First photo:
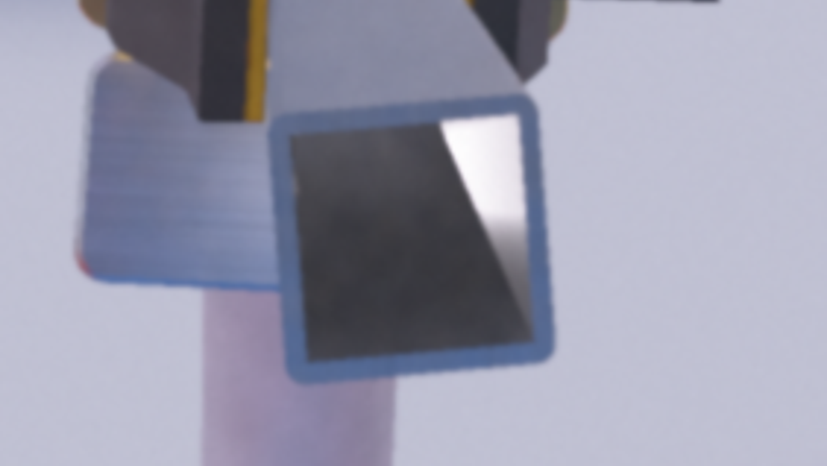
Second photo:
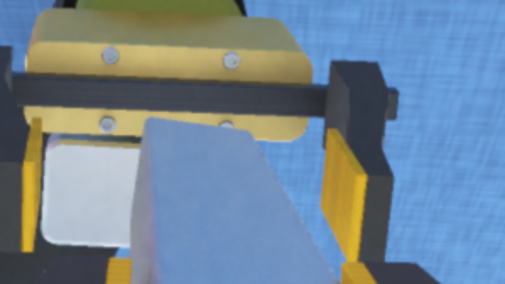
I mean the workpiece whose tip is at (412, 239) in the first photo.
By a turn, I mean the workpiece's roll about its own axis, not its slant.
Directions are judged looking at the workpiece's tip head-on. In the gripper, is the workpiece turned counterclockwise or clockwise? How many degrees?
Counterclockwise, 7°
